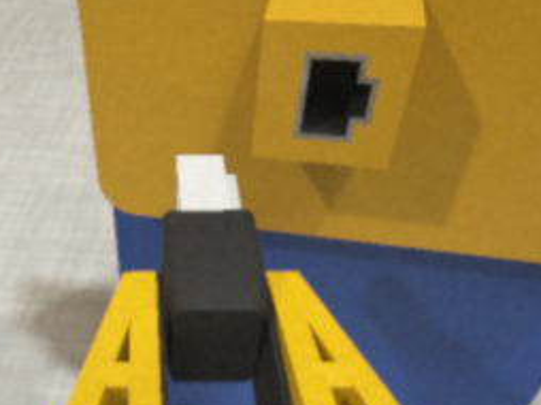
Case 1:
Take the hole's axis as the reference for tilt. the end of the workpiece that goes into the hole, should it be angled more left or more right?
right

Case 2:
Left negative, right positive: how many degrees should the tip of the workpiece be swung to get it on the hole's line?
15°

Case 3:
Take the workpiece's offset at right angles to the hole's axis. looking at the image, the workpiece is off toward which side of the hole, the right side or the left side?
the left side

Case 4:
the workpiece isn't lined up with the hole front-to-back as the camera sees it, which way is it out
back, away from the camera

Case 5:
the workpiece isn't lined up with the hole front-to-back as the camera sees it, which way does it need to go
forward, toward the camera

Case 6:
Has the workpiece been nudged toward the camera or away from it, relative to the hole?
Away from it

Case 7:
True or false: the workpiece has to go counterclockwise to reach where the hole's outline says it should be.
True.

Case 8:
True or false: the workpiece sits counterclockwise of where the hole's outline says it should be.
False.

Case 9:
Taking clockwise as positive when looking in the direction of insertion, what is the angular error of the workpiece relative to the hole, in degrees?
3°
